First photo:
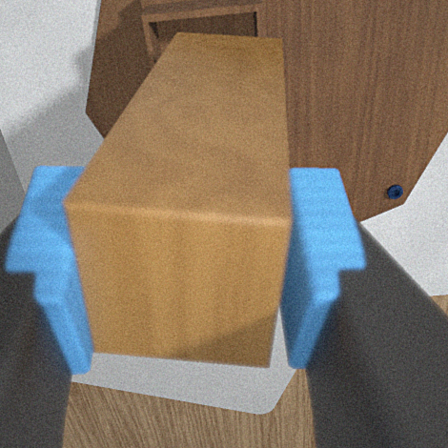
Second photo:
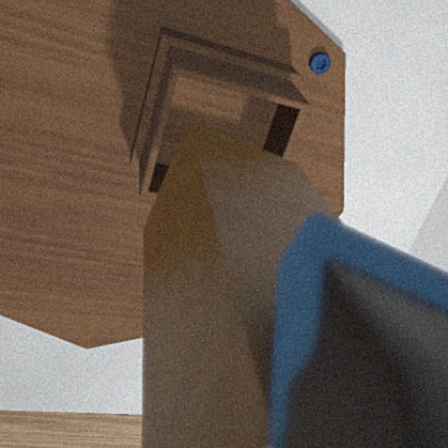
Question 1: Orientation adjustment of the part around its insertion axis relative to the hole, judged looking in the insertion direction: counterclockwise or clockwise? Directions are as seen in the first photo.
counterclockwise
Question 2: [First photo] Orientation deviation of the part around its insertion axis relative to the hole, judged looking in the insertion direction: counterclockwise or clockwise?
clockwise
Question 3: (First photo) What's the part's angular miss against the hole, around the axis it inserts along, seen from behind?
7 degrees clockwise
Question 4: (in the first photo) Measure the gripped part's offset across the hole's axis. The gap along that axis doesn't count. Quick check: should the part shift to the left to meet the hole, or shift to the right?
It should shift to the left.
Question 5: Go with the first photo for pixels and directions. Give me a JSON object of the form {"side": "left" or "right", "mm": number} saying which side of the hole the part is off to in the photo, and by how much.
{"side": "right", "mm": 5}
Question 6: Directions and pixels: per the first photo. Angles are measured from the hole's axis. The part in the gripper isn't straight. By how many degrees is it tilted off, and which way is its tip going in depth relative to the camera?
2°, tip toward the camera
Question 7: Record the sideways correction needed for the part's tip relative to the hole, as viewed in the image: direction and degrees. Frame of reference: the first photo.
Left, 5°
